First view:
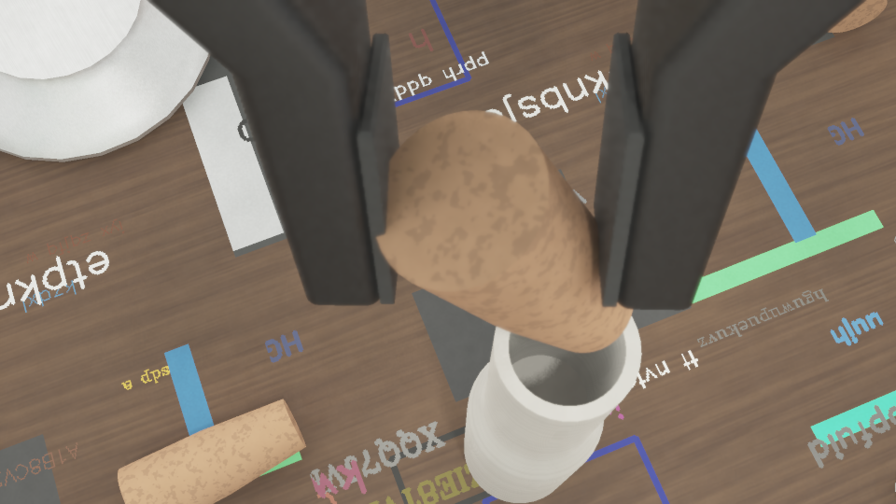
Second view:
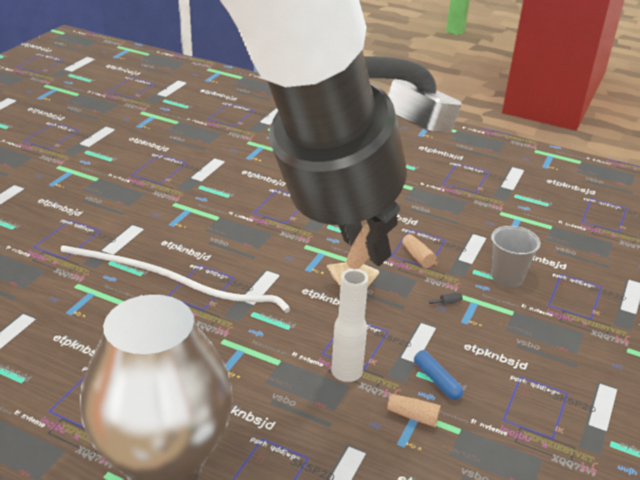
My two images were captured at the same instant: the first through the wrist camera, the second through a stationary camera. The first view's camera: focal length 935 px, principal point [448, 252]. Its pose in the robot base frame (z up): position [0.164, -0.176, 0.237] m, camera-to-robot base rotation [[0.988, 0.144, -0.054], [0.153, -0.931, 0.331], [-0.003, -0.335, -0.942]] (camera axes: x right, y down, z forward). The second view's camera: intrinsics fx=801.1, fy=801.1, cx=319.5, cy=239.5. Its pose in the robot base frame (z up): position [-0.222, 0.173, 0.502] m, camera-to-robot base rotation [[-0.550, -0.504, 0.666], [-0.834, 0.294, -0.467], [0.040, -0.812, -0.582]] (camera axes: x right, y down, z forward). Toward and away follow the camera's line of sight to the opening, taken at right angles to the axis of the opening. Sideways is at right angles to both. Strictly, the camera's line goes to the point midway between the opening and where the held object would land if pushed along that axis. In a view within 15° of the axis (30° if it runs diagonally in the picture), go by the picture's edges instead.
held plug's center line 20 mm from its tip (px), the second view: [362, 248]
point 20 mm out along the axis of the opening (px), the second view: [356, 257]

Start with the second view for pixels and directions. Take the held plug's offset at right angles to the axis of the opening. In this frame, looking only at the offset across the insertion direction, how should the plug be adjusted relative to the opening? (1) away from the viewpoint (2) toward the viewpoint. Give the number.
1

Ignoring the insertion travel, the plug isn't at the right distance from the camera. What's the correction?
Move it farther from the camera.
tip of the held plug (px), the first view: [584, 304]
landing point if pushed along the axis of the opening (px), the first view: [570, 333]
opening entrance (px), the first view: [567, 347]

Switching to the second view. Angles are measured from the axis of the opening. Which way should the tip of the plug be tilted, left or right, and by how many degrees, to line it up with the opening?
Right, 18.3 degrees
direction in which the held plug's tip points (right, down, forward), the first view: [0.41, 0.29, 0.86]
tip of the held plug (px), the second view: [353, 262]

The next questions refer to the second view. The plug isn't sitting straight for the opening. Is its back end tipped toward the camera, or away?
Toward

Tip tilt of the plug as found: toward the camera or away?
As found, the tip is tilted 16.2° away from the camera.
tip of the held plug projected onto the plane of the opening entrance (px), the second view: [352, 277]
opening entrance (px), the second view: [354, 277]
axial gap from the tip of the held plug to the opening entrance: 15 mm
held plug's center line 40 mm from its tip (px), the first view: [462, 202]
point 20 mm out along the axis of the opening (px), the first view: [586, 309]
